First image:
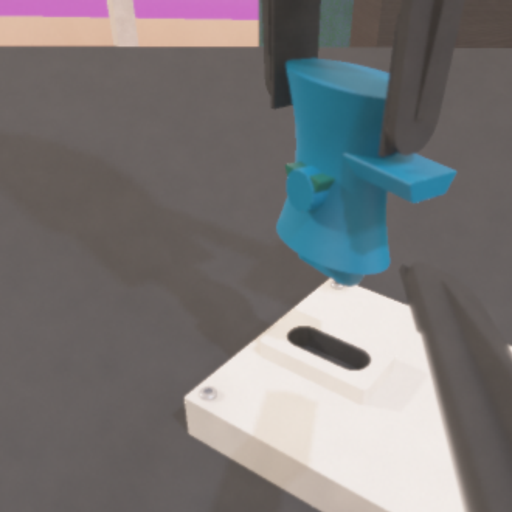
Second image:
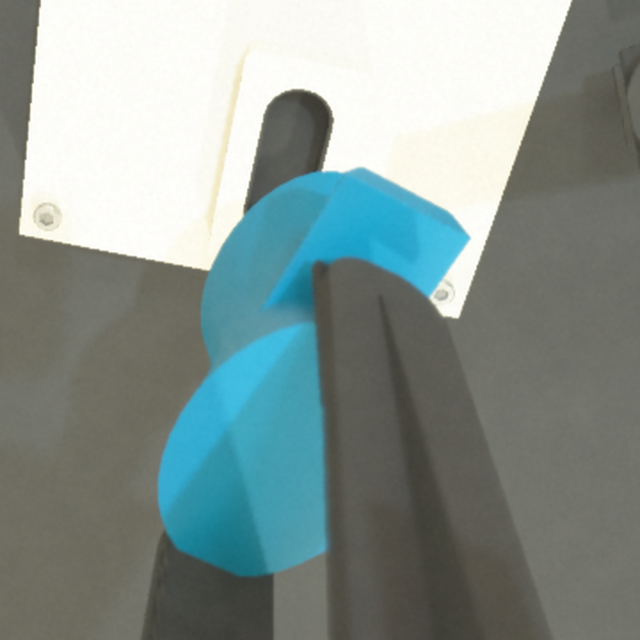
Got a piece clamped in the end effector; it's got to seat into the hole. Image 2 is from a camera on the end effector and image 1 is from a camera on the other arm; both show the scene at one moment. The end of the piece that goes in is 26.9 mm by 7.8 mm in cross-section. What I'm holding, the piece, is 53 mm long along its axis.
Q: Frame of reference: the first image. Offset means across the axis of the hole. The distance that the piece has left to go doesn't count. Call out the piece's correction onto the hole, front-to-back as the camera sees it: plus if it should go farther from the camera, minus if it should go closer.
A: +1.2 mm

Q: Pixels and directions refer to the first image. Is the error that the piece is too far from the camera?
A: No

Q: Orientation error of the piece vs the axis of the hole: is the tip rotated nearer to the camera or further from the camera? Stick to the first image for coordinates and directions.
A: Nearer

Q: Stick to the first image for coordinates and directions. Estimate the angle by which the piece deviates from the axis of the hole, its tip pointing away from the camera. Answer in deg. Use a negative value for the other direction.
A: -2

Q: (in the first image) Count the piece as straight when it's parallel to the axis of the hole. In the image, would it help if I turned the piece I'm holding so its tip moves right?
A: Yes

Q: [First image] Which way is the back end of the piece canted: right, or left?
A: It's canted right.

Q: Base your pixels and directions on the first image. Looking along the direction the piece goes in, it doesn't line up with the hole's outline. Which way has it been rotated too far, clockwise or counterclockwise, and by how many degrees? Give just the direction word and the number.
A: clockwise 16

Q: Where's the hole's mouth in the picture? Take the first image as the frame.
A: (328, 347)

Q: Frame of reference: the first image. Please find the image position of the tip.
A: (328, 268)

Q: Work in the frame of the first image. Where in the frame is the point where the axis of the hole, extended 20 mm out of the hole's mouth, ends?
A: (333, 299)

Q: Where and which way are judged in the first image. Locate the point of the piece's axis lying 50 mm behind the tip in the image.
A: (351, 91)

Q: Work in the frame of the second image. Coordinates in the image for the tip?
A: (297, 259)

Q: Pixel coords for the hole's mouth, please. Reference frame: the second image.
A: (286, 170)

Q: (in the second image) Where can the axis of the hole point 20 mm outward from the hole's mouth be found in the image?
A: (286, 216)

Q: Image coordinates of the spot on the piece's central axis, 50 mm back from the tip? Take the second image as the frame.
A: (281, 442)

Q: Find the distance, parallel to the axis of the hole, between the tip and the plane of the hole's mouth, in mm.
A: 32.0 mm

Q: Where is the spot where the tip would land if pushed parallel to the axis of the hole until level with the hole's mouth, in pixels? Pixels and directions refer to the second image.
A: (296, 181)

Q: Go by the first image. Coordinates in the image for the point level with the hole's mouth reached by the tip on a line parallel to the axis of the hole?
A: (320, 348)

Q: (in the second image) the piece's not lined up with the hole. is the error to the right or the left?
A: to the right

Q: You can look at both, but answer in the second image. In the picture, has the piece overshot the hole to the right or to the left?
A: It has overshot to the right.
